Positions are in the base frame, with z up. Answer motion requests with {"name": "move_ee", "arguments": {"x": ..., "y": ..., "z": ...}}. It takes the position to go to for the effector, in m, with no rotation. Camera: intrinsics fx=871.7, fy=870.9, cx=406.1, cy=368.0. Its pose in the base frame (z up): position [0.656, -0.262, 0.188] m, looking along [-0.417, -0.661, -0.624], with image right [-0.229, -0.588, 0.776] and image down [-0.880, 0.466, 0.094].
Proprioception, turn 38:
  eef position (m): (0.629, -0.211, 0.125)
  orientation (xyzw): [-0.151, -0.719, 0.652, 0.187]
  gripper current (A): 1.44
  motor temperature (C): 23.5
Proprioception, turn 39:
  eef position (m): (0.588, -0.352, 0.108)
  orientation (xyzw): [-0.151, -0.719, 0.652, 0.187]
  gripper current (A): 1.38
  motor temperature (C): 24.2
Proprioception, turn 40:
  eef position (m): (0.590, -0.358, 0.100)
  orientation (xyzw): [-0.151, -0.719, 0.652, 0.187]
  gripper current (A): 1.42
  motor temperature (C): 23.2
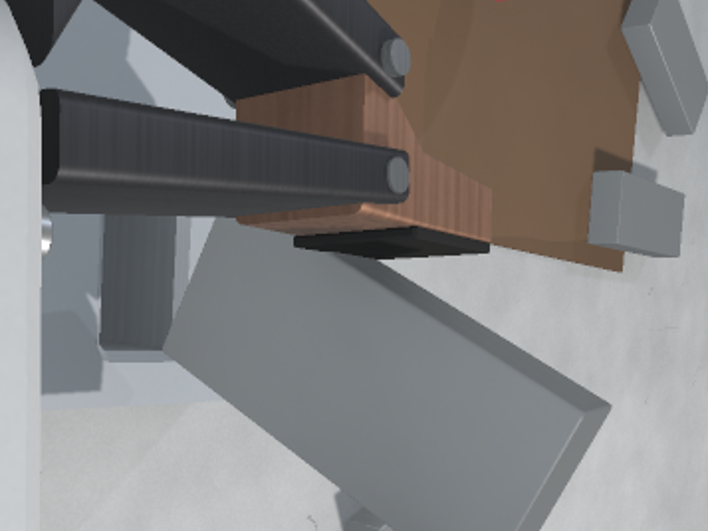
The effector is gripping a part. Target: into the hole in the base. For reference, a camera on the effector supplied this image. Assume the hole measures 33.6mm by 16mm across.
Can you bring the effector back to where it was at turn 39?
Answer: {"name": "move_ee", "arguments": {"x": 0.588, "y": -0.352, "z": 0.108}}
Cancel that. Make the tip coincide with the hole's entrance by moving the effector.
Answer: {"name": "move_ee", "arguments": {"x": 0.593, "y": -0.355, "z": 0.082}}
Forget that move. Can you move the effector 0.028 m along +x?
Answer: {"name": "move_ee", "arguments": {"x": 0.618, "y": -0.358, "z": 0.100}}
